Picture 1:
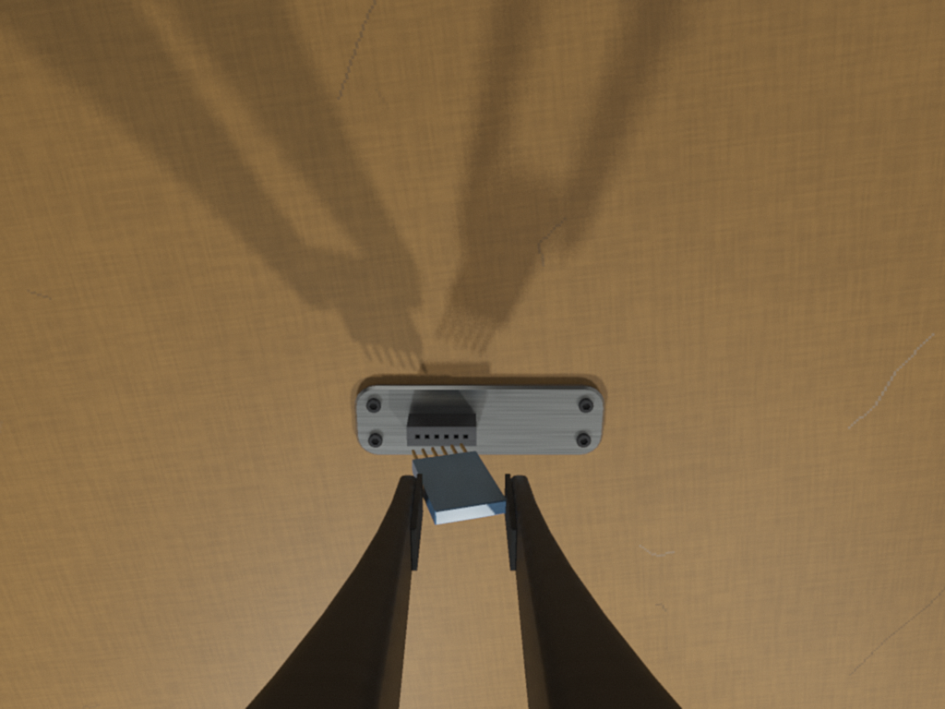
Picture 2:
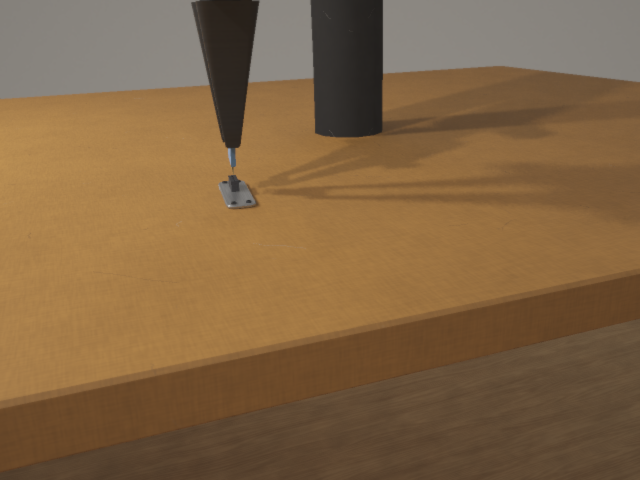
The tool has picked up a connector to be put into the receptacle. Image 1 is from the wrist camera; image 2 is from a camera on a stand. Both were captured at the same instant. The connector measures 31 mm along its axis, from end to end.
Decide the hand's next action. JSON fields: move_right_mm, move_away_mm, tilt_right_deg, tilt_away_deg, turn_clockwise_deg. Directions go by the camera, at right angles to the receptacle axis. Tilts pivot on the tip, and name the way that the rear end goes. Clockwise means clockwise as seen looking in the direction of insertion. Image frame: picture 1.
{"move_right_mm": 0.9, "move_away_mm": -0.2, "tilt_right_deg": -16, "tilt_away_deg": 1, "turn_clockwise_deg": 0}
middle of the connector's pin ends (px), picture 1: [437, 447]
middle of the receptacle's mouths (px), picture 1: [441, 436]
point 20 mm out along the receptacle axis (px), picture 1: [439, 475]
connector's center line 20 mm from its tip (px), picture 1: [458, 487]
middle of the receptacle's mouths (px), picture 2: [233, 178]
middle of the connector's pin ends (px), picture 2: [232, 170]
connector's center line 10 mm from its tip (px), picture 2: [232, 158]
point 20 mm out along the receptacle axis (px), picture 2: [231, 151]
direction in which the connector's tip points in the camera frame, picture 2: [-0.03, 0.81, 0.59]
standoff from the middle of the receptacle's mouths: 5.9 mm
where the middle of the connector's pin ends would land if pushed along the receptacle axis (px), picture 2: [233, 177]
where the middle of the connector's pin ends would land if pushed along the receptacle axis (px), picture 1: [437, 437]
